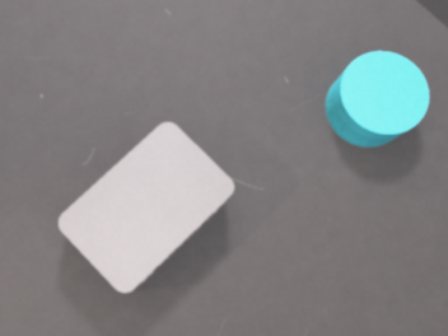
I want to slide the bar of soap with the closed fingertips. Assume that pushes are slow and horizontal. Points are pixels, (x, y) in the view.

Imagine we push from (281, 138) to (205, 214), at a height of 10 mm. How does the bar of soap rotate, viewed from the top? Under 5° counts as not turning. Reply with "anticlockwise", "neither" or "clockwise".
clockwise
